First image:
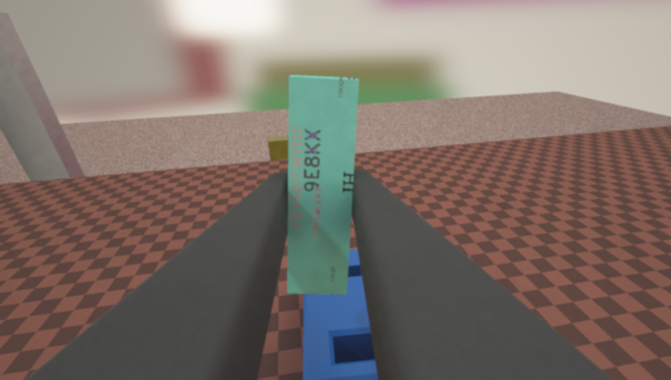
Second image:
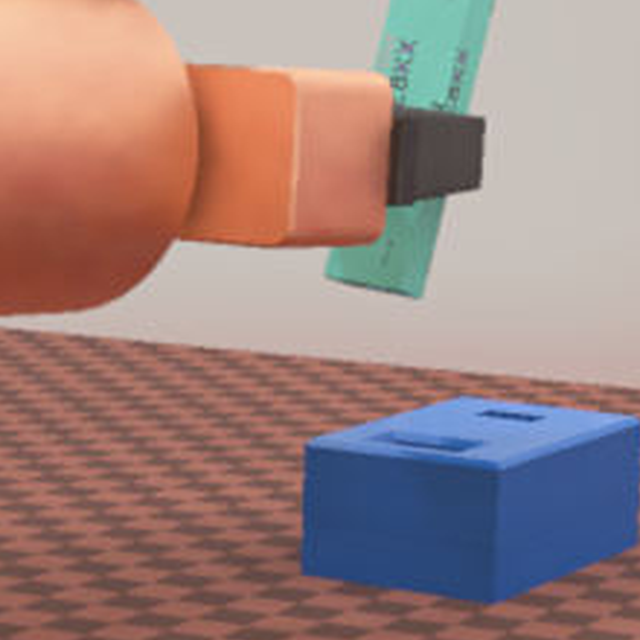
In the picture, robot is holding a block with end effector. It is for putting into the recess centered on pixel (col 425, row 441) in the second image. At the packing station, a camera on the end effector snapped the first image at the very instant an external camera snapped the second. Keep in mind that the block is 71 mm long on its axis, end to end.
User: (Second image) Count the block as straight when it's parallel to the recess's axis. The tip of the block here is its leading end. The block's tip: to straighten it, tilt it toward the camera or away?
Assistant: Away, by 11°.

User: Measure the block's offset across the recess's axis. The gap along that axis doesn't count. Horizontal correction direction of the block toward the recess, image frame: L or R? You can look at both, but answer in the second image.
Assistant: R

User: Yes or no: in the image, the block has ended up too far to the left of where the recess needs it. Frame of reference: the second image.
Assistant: Yes

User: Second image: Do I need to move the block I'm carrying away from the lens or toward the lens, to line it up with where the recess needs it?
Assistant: I need to move it toward the lens.

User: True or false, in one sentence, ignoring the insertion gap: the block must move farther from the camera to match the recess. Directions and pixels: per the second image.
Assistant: False, it must not move farther from the camera.

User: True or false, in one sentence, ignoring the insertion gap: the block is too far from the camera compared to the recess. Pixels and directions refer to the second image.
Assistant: True, it is too far from the camera.

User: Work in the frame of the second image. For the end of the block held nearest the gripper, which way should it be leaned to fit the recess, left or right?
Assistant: left
